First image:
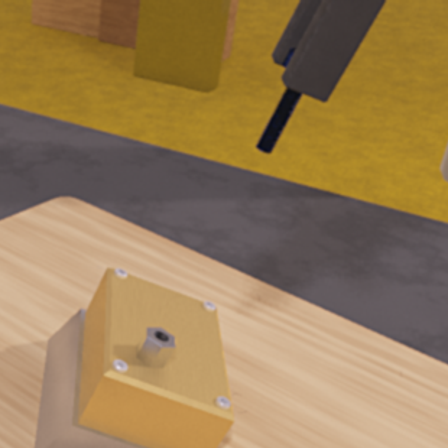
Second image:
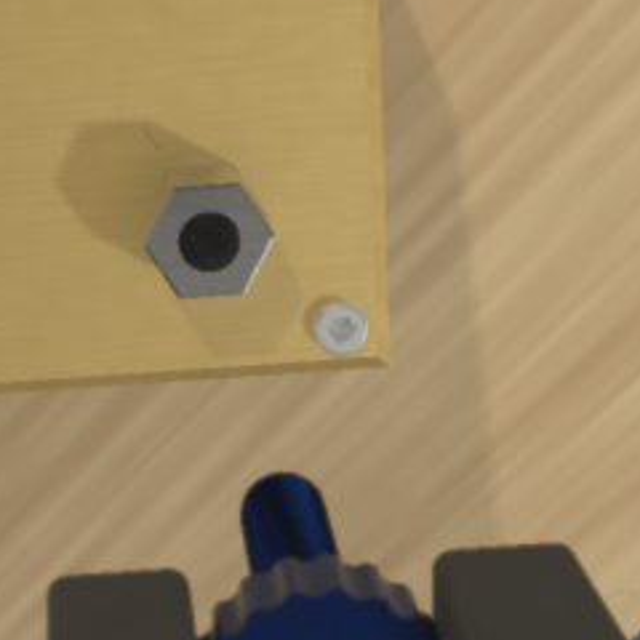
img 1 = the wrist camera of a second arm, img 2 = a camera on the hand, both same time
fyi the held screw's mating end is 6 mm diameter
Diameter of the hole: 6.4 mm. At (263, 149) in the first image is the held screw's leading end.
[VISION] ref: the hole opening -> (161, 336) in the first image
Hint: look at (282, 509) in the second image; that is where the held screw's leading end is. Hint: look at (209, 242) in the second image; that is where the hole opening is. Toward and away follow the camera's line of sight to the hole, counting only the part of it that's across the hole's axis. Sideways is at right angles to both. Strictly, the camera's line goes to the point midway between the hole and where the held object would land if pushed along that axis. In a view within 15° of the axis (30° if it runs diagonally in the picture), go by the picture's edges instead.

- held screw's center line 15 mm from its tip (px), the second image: (301, 596)
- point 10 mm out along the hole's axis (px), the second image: (215, 264)
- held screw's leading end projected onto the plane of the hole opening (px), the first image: (159, 335)
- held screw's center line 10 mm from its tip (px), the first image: (278, 121)
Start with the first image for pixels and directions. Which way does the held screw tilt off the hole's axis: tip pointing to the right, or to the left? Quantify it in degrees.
right, 1°
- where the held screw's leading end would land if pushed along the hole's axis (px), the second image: (209, 251)
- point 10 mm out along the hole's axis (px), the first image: (173, 315)
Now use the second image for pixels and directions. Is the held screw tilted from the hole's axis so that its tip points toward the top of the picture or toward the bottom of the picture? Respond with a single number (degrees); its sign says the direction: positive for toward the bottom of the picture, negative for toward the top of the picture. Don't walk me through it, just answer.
-1
